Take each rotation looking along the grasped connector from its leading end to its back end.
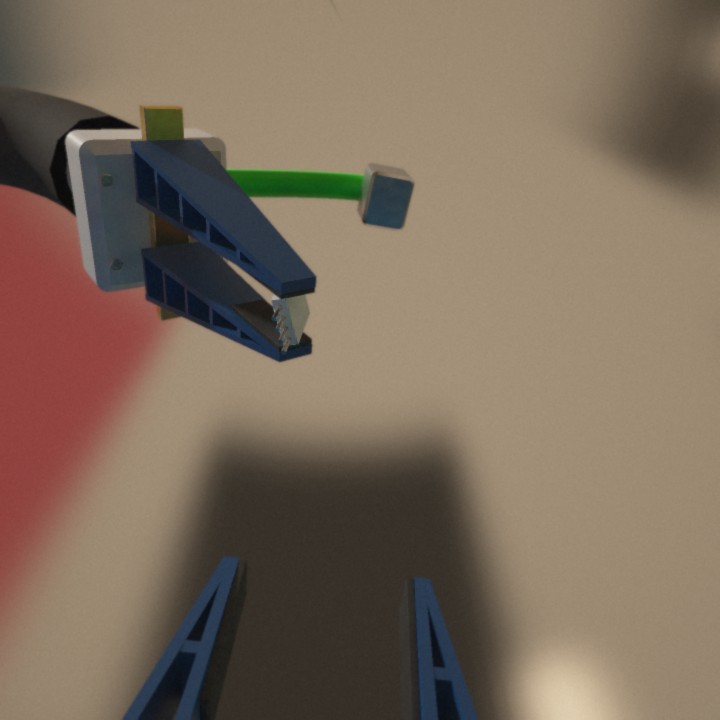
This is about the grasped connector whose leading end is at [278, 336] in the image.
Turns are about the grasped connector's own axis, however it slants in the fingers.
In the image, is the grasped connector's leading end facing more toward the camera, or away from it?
Toward

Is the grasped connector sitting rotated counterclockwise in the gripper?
Yes

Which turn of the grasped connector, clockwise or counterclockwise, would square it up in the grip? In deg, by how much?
Clockwise, 16°
